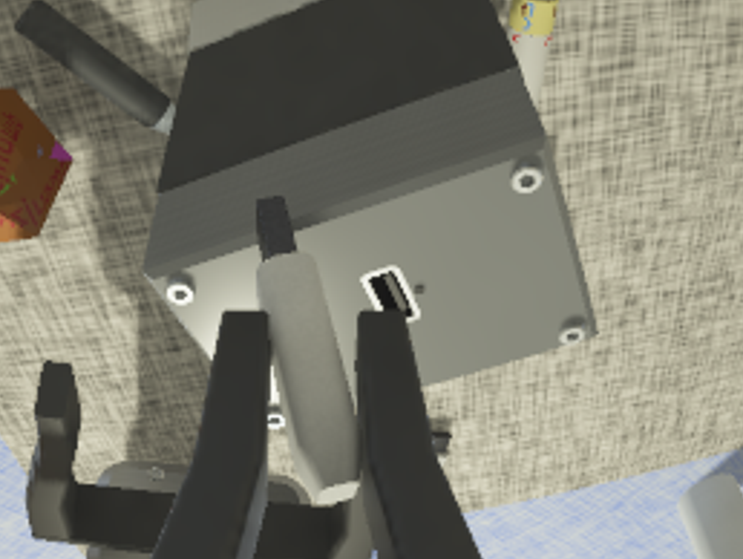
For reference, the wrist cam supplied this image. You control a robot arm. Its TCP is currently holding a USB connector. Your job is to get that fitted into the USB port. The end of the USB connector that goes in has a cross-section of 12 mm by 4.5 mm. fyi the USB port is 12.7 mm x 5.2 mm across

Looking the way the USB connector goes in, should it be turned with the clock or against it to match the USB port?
Against it

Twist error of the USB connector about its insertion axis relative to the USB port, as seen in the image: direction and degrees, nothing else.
clockwise 24°

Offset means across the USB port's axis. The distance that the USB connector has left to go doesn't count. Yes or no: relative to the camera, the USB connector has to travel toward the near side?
No

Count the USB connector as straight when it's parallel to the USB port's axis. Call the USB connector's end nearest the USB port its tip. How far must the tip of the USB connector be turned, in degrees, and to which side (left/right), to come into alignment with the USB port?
12 degrees, right

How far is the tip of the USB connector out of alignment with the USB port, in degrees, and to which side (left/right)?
12 degrees, left

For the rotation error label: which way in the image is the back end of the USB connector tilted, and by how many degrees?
Right, 12°

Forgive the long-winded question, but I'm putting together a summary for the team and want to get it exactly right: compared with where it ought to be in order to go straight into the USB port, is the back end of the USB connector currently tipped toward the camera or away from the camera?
Away

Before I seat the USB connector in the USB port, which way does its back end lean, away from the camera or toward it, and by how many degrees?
Away from the camera, by 19 degrees.

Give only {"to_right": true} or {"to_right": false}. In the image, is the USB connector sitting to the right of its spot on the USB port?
{"to_right": false}
